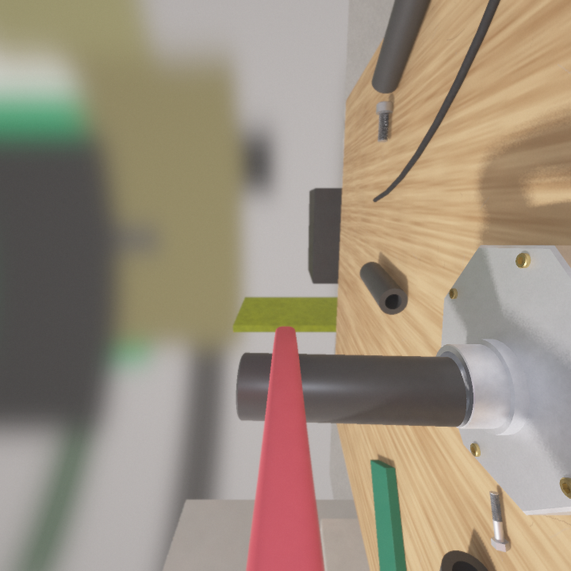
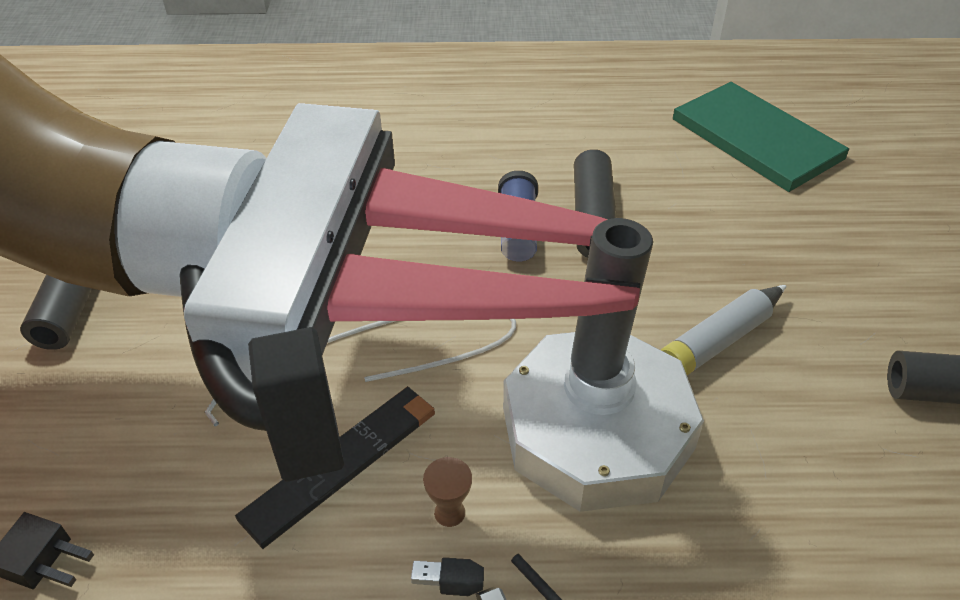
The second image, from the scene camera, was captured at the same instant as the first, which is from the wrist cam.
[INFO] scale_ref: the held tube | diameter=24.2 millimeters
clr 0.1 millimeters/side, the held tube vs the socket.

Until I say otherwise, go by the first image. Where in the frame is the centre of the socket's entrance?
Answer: [450, 384]
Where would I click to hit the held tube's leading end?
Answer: [449, 390]
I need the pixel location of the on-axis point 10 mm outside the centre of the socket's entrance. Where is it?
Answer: [423, 384]
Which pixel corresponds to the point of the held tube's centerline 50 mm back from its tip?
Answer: [311, 387]
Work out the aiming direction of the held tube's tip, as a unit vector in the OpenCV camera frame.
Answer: [1.00, 0.01, -0.05]
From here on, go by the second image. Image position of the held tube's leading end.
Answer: [596, 360]
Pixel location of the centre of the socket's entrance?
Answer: [602, 363]
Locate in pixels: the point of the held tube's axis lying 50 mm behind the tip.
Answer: [613, 283]
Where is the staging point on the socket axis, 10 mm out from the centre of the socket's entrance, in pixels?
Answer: [605, 349]
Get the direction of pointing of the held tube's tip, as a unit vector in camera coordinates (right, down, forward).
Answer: [-0.04, 0.69, 0.72]
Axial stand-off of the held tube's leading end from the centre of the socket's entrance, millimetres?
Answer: 2 mm
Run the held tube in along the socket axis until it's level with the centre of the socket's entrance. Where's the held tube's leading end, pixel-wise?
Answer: [596, 362]
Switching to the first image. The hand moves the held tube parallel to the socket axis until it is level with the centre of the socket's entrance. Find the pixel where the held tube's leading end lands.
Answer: [454, 390]
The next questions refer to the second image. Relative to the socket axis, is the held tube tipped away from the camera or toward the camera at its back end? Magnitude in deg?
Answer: away, 1°
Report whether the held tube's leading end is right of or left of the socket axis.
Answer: left
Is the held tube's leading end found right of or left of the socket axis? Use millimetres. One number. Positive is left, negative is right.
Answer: 3
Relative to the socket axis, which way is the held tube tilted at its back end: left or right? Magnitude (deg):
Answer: right, 3°
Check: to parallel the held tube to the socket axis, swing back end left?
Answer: yes
